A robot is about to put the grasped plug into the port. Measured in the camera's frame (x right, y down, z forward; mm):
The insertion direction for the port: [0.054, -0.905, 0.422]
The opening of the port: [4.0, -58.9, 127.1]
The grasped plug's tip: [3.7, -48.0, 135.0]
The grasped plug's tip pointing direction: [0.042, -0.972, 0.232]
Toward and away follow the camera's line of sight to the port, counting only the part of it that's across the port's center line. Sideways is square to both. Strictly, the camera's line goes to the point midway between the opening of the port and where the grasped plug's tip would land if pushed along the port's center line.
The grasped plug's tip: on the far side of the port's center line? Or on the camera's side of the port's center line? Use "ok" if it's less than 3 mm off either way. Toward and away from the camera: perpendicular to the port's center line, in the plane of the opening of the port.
Far side
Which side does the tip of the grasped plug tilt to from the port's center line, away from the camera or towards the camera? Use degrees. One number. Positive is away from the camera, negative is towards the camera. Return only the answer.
-12
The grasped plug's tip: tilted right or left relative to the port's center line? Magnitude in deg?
Left, 1°
